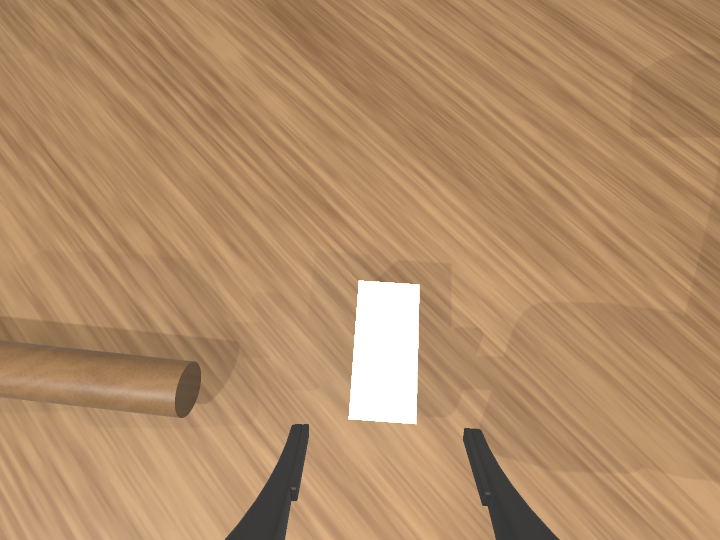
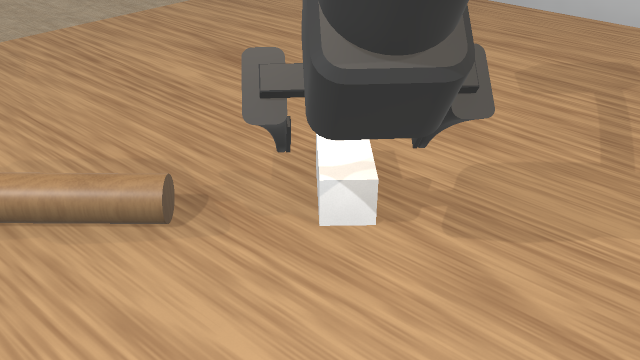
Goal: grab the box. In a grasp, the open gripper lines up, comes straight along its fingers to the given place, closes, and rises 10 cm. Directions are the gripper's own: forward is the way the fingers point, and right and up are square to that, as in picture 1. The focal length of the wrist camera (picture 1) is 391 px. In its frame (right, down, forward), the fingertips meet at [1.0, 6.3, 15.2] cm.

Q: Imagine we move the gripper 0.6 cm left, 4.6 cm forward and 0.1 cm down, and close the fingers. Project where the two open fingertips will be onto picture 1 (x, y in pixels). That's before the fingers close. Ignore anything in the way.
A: [310, 362] and [430, 365]

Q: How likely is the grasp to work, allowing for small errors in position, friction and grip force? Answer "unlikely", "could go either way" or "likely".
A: likely

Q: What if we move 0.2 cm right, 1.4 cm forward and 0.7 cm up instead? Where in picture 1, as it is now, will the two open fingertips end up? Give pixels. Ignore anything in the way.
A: [317, 390] and [461, 393]

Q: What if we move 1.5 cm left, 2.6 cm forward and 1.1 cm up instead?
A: [283, 364] and [419, 367]

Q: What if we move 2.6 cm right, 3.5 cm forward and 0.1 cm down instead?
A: [374, 377] and [501, 380]
